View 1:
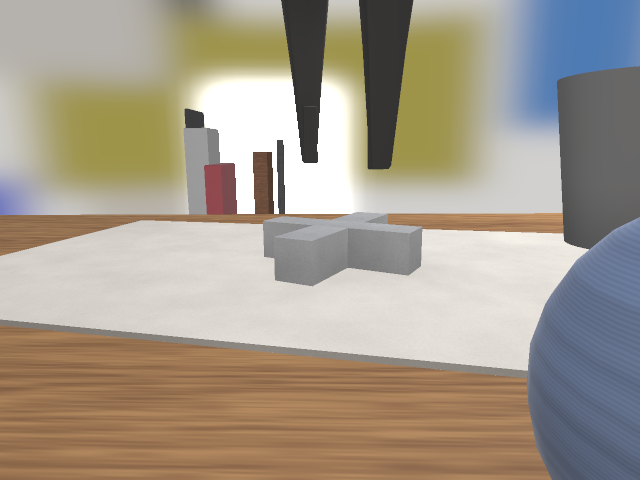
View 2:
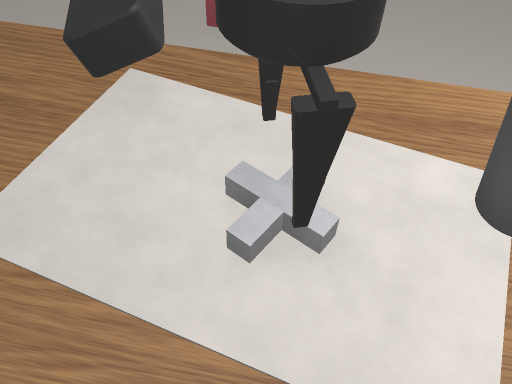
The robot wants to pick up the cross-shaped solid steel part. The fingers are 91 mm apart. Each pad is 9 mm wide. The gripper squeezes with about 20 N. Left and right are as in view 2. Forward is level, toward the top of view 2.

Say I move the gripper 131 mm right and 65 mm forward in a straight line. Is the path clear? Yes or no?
No
